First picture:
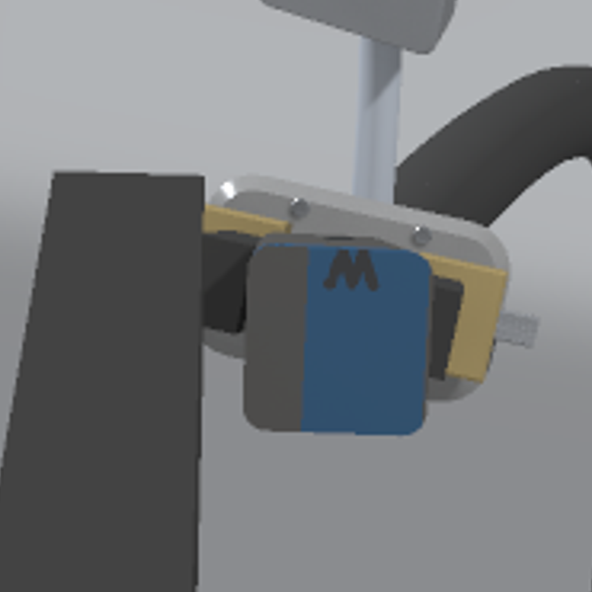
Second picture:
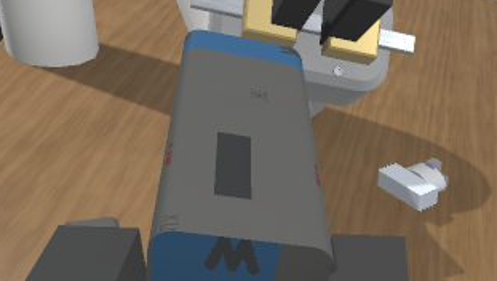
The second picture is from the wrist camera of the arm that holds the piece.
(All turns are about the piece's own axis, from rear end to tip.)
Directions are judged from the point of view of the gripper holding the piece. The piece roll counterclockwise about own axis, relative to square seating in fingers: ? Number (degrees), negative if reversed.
-10
